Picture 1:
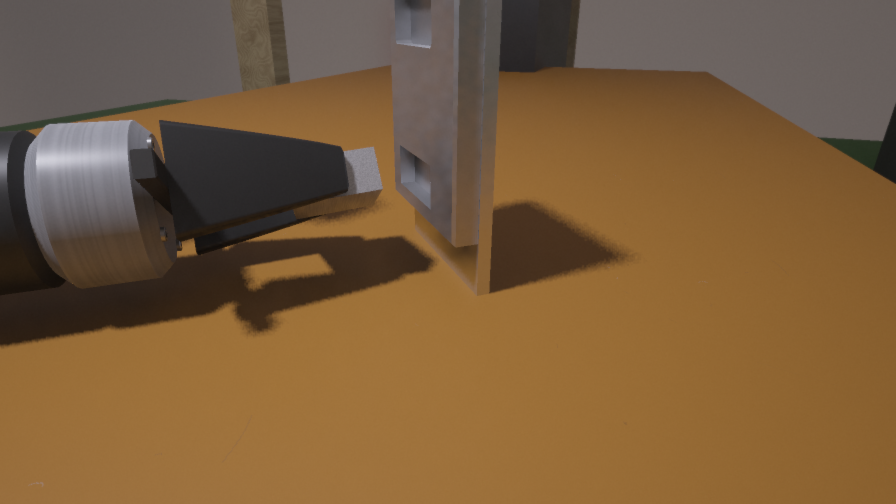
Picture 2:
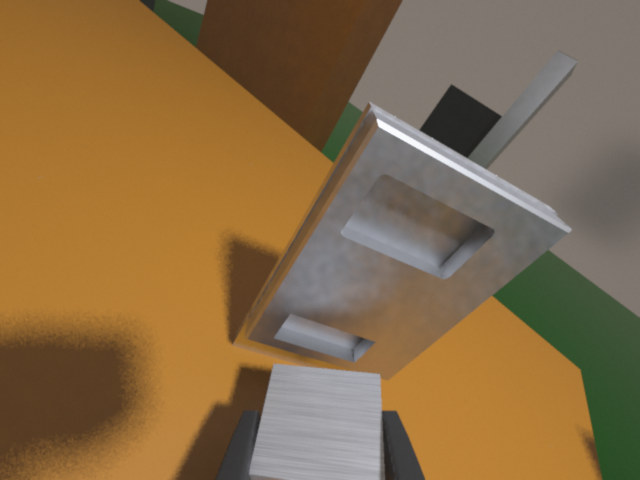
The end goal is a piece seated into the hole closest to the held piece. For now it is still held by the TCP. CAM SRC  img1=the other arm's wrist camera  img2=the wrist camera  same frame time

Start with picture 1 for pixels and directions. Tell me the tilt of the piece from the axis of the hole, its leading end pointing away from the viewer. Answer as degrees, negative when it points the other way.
-5
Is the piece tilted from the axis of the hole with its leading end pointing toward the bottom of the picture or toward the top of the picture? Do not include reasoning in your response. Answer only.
up
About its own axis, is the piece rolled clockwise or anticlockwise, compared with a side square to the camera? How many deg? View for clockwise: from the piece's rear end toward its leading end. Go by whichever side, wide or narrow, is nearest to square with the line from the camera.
anticlockwise, 11 degrees
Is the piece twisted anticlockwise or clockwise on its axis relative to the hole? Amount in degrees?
anticlockwise, 27 degrees
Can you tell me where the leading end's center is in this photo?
[373, 178]
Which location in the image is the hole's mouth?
[414, 175]
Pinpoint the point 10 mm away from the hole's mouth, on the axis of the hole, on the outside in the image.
[391, 177]
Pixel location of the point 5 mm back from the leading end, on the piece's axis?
[361, 180]
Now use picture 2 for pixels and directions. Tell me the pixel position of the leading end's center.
[325, 379]
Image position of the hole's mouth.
[325, 340]
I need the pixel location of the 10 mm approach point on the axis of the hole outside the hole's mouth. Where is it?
[325, 361]
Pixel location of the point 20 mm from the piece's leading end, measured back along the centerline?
[320, 439]
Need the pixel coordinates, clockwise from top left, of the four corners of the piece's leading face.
[273, 363], [380, 373], [375, 394], [277, 384]
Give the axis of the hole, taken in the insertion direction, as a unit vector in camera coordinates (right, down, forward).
[0.00, -0.60, 0.80]
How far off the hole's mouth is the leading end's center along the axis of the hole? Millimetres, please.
17.5 mm
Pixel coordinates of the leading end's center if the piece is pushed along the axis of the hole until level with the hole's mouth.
[325, 339]
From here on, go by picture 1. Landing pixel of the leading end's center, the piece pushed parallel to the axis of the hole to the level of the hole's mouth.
[414, 174]
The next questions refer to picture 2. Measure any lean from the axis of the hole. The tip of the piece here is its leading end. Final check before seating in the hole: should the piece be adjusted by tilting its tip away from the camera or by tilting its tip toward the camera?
It should be adjusted by tilting its tip 3° away from the camera.
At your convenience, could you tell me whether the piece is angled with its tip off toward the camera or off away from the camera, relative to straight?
Toward
